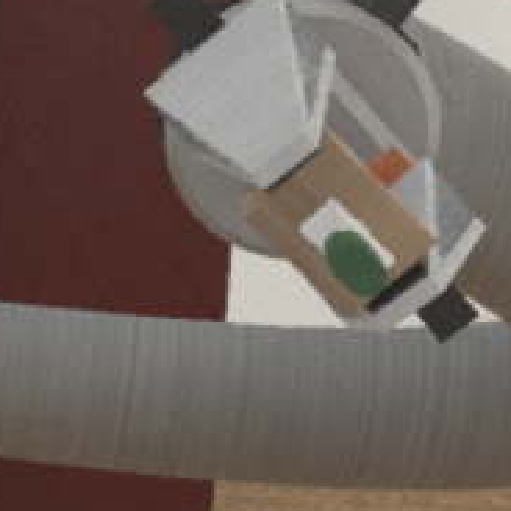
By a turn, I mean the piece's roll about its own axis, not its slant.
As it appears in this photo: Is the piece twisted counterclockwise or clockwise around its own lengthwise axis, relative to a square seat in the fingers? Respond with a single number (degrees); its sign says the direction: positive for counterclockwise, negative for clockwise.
5

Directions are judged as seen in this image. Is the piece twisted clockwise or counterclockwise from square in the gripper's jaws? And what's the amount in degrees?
5 degrees counterclockwise

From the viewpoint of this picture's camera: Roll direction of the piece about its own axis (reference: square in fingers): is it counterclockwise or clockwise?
counterclockwise
